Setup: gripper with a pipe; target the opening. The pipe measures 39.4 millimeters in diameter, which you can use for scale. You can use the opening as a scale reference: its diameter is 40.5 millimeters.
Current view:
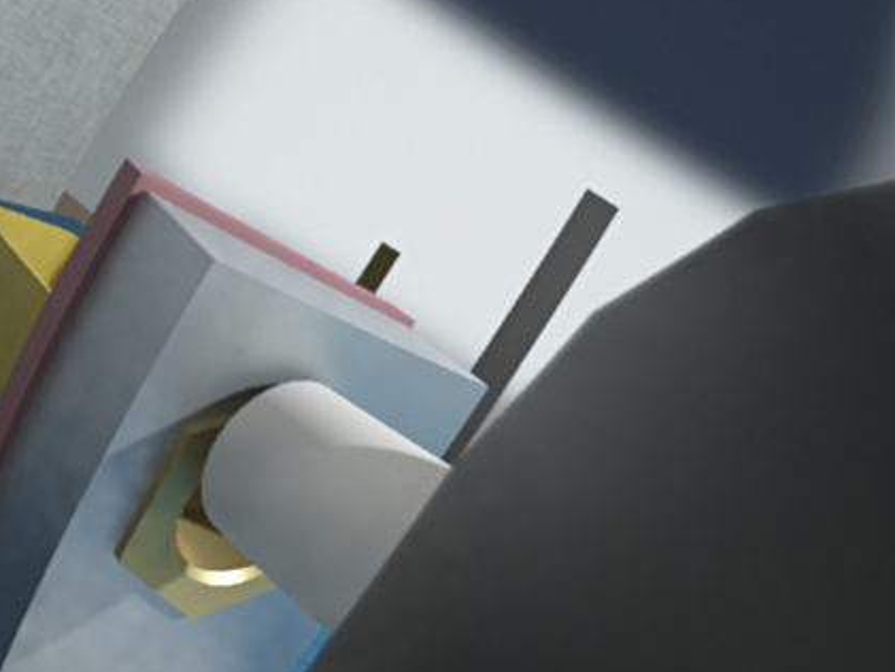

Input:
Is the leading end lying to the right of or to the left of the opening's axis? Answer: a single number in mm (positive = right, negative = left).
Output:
11.5

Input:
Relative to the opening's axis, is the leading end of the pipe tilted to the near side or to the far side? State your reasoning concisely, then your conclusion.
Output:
Leading end at (278, 462)
30 mm back along its center line: (373, 537)
If it were straight, that would be at (359, 553)
The difference has a component of 2.4 px to the near side
At about 2.52 px/mm, that's 2.4 / 2.52 = 1.0 mm
Its rear end leans asin(1.0 / 30) = 2° that way, so its leading end points to the far side
Answer: far side

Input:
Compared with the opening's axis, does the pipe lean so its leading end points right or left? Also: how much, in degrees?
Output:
left, 8°

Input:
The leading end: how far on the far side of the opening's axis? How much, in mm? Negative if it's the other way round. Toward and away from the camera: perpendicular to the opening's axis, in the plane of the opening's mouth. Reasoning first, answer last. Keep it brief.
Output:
Leading end at (278, 462), opening at (258, 517)
Gap along the axis ≈ 2.8 mm
Pushed straight in, it lands at (271, 455)
Its miss has a component of 39.9 px to the near side
Scale that way ≈ 2.71 px/mm
Offset = 39.9 / 2.71 = 14.7 mm
Answer: -14.7
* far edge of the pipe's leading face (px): (310, 505)
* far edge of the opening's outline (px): (289, 551)
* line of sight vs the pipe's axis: 50°
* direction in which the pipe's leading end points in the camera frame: [-0.74, -0.32, 0.60]
